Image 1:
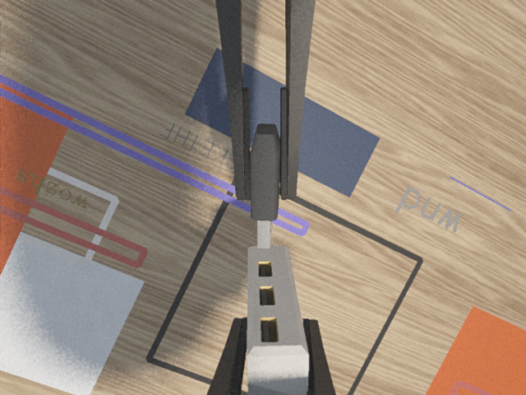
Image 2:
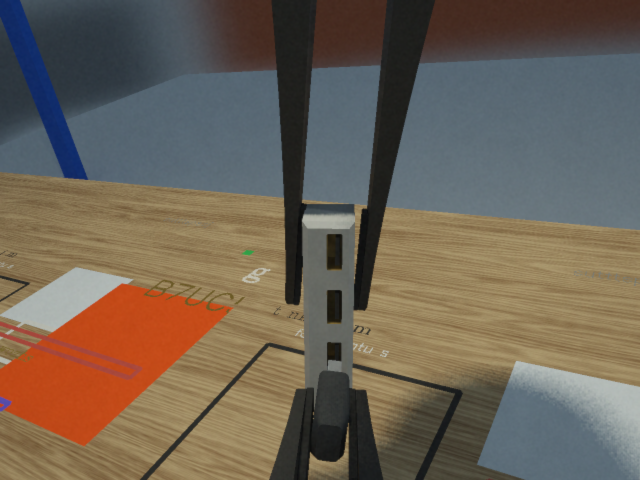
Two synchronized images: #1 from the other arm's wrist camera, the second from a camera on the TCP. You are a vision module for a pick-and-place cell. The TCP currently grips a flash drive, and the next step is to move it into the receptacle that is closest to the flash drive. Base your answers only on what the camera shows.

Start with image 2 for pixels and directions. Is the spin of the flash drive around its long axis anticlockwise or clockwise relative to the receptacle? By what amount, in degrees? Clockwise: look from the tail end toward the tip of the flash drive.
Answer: 6 degrees clockwise
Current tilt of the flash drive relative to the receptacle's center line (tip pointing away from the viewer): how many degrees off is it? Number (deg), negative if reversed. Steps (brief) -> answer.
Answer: Tip at (333, 377)
30 mm back along its center line: (330, 420)
If it were straight, that would be at (330, 439)
The difference has a component of 17.6 px toward the viewer
At about 3.02 px/mm, that's 17.6 / 3.02 = 5.8 mm
Its tail end leans asin(5.8 / 30) = 11° that way, so its tip points away from the viewer
So: 11
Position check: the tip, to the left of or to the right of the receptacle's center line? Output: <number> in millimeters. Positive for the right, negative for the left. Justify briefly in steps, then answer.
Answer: Tip at (333, 377), receptacle at (334, 358)
Gap along the axis ≈ 11.8 mm
Pushed straight in, it lands at (333, 358)
Its miss has a component of 0.1 px to the left
Scale that way ≈ 2.91 px/mm
Offset = 0.1 / 2.91 = 0.0 mm
So: 0.0
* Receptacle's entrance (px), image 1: (265, 268)
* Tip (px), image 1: (265, 239)
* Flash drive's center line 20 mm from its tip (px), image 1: (265, 190)
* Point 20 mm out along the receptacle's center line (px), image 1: (264, 218)
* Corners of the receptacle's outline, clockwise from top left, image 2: (326, 342), (341, 342), (341, 374), (326, 373)
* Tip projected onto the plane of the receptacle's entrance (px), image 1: (265, 268)
